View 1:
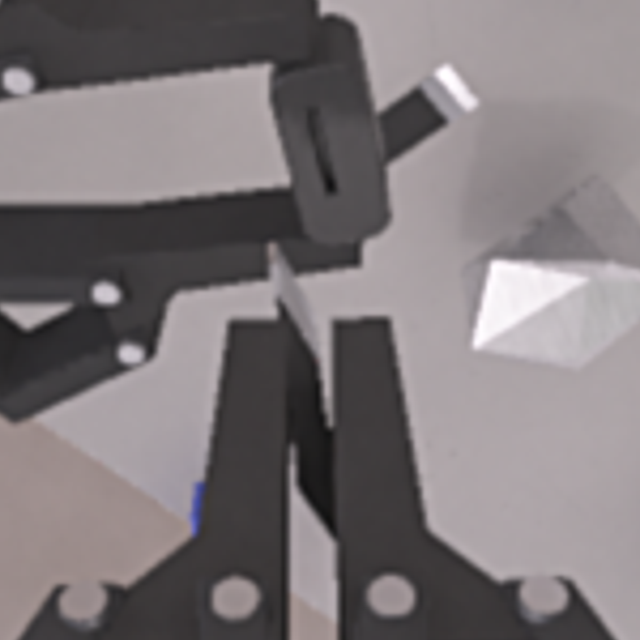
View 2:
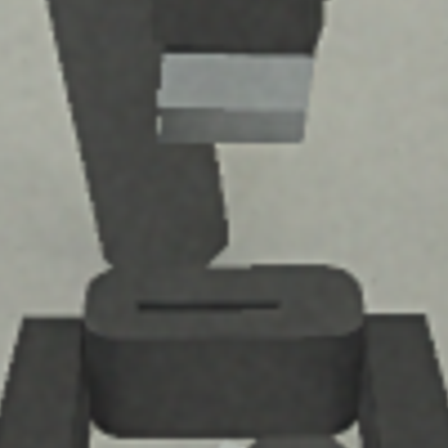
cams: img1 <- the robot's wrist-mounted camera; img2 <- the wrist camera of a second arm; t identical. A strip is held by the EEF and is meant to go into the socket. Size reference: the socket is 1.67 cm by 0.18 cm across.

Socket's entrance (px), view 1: (321, 153)
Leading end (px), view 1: (292, 278)
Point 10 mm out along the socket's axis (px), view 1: (323, 192)
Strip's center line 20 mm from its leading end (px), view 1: (305, 390)
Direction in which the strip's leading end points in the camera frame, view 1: [-0.10, -0.69, 0.72]
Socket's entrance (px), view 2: (208, 304)
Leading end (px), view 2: (230, 141)
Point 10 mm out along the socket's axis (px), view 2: (206, 235)
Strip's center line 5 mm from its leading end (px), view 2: (235, 98)
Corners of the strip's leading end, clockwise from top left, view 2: (156, 138), (301, 141), (302, 144), (157, 142)
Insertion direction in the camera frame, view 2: [0.01, 0.84, 0.54]
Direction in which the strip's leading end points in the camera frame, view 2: [-0.10, 0.87, 0.48]
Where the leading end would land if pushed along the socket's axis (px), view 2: (231, 331)
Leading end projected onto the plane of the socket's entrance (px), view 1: (292, 173)
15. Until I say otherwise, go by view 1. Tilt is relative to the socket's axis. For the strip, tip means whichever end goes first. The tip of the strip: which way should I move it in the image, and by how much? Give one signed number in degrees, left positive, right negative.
-5°
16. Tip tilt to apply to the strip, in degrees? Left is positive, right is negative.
-5°
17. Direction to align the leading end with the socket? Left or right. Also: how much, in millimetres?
4.6 mm right
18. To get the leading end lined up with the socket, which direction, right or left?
Right
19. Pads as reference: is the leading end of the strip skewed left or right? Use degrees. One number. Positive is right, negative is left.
-5
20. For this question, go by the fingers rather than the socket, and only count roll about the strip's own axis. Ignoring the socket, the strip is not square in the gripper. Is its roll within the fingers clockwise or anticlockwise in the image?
Anticlockwise
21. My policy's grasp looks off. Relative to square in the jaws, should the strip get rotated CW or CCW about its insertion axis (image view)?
CW
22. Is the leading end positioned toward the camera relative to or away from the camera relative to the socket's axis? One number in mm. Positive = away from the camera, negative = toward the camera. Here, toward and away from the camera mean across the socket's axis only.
3.7
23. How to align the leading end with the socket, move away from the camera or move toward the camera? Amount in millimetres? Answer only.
3.7 mm toward
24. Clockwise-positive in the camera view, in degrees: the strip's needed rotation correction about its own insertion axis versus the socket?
10°
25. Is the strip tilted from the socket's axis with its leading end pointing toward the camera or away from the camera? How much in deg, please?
5° toward
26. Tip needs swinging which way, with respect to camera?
Away from the camera.
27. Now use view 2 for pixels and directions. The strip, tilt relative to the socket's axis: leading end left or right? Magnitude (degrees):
6° left
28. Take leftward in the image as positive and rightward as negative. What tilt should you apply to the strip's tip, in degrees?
-6°
